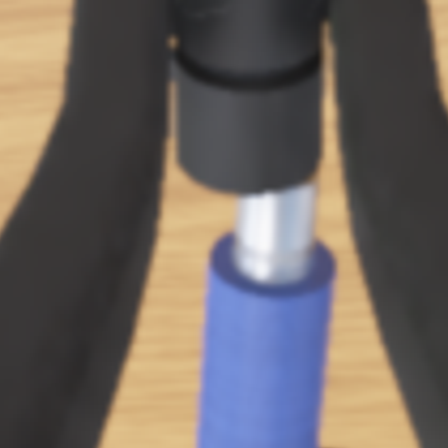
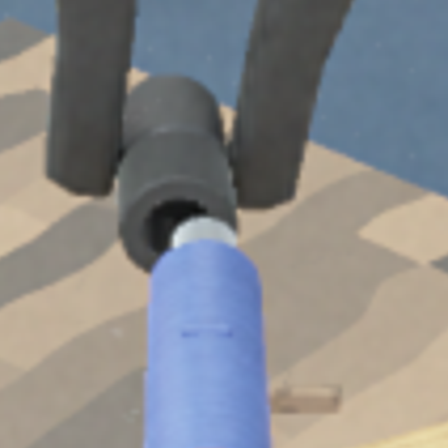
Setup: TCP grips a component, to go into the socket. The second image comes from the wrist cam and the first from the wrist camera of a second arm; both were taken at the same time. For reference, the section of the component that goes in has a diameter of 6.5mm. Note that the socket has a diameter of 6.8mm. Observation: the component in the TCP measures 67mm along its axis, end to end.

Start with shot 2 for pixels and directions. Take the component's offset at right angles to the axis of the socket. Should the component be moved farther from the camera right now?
No
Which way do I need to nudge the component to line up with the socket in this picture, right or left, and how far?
Left, 2 mm
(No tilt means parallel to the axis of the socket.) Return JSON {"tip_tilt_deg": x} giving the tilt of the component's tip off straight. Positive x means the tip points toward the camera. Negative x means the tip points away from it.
{"tip_tilt_deg": -3.3}
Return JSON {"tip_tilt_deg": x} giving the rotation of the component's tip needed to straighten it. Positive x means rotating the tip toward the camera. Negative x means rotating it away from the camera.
{"tip_tilt_deg": 3.3}
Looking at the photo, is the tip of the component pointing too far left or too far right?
It's pointing too far right.
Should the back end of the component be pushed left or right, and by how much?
Right, 2.7°
